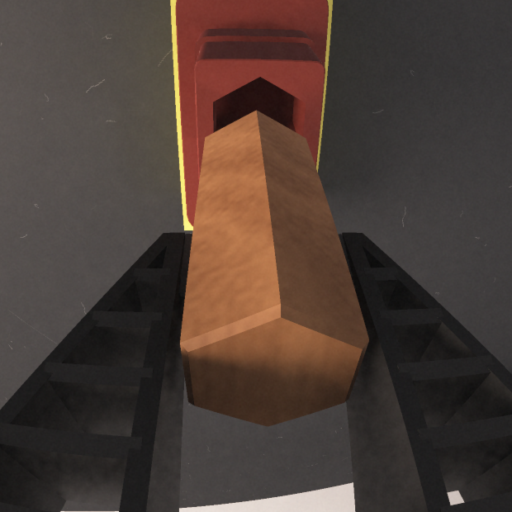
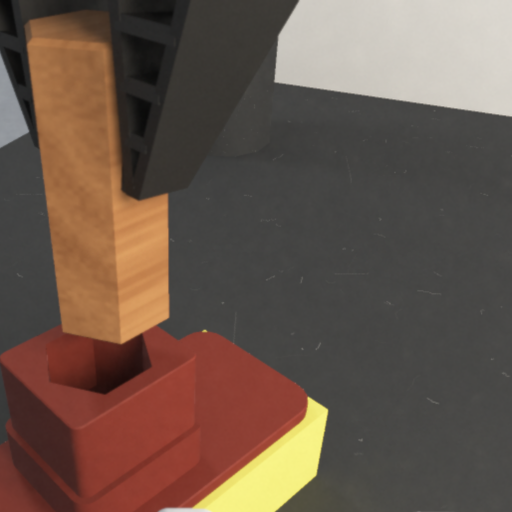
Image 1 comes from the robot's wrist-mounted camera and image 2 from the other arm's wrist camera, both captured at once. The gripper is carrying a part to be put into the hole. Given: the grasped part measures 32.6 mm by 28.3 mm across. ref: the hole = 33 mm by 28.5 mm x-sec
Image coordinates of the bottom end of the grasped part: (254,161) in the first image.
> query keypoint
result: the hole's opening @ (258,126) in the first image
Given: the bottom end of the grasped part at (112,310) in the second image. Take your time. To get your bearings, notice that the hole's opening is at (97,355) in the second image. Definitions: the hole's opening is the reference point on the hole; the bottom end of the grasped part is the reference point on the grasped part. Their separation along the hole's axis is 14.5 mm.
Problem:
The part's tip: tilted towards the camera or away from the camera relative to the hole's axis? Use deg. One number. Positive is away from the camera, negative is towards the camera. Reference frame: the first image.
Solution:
0
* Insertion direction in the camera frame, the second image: [0.00, 0.82, 0.57]
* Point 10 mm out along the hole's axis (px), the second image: (95,327)
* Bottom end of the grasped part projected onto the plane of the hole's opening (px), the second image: (115,350)
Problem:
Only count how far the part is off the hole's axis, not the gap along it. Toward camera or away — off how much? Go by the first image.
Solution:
4.7 mm away from the camera.
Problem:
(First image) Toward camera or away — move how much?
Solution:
4.7 mm toward the camera.
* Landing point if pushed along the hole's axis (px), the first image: (252,141)
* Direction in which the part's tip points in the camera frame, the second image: [0.00, 0.82, 0.57]
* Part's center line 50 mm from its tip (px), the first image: (265,276)
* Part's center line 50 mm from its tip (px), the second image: (100,138)
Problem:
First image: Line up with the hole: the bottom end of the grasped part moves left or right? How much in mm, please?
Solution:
Right, 2.4 mm
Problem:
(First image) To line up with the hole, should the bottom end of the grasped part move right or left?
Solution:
Right
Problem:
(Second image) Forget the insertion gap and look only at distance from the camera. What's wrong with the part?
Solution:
Too far from the camera.
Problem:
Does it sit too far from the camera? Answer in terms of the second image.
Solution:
Yes.
